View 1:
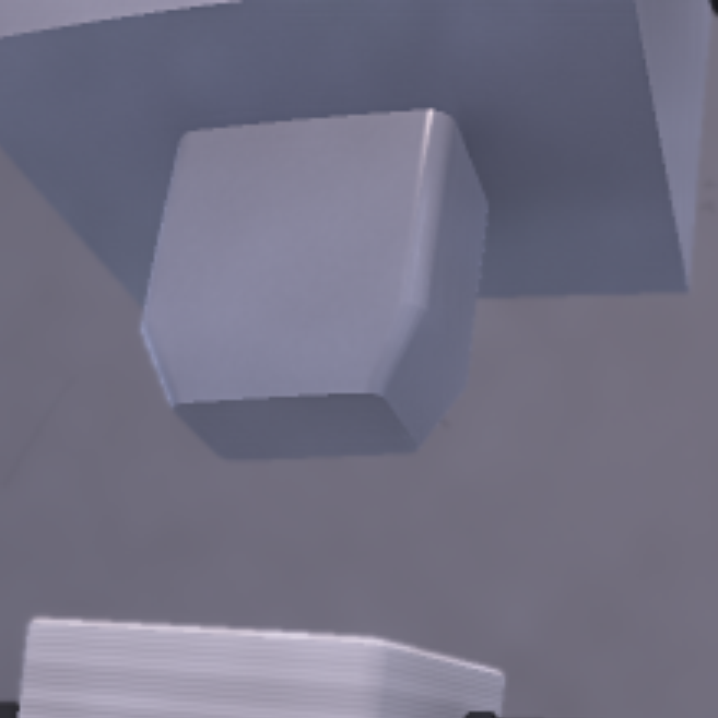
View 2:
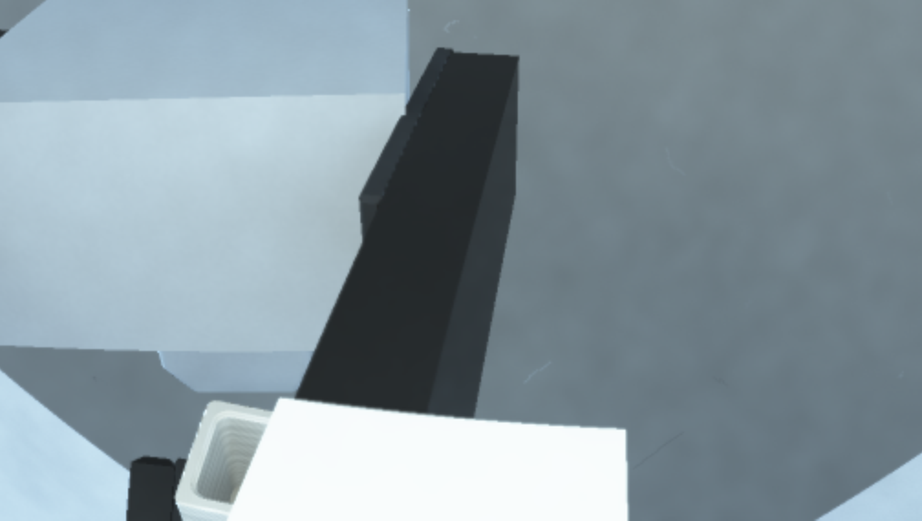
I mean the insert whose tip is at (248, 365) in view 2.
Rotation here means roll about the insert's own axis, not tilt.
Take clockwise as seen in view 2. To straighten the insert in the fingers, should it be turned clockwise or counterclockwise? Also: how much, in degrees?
12.0° clockwise

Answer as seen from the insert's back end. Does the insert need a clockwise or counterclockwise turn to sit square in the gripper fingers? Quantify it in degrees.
12.0° clockwise
